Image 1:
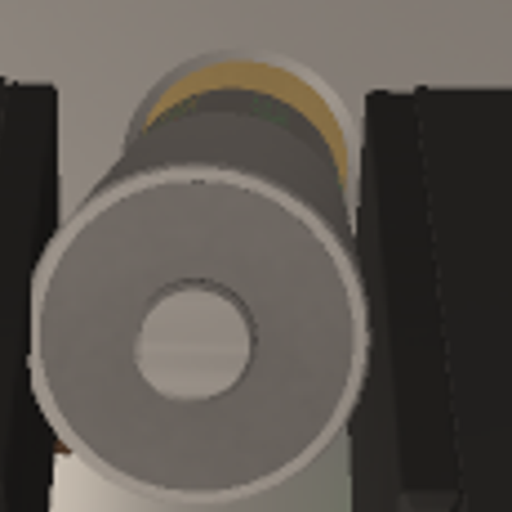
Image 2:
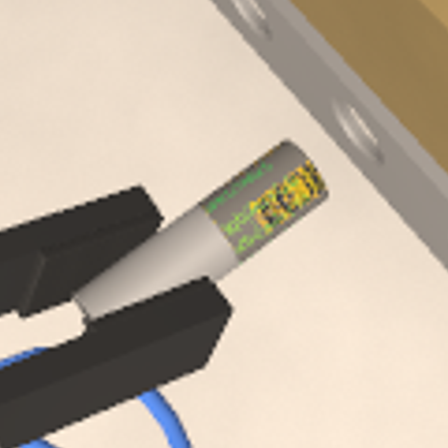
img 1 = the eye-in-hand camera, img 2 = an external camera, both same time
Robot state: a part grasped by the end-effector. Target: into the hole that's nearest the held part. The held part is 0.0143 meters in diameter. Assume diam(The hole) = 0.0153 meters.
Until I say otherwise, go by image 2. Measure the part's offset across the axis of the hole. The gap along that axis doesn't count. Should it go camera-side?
No.
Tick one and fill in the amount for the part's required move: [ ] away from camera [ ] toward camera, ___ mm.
Away from camera, 0.8 mm
